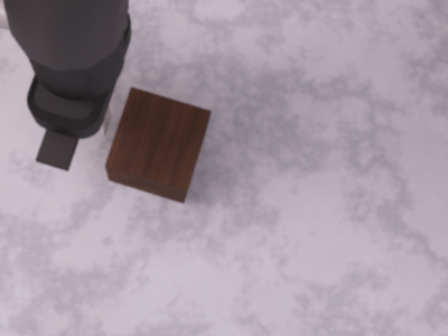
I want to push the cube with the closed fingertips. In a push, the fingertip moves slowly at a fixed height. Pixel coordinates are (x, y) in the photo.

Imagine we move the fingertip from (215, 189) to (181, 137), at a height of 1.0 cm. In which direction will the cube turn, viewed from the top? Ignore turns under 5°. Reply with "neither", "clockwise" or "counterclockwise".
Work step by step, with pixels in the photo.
In the photo, it goes mostly up.
The center of mass is at (158, 147). Projected to the push's height, it's at (158, 152).
The push's line passes right of the center of mass.
Pushing up, right of the center of mass, turns it counterclockwise.
Answer: counterclockwise
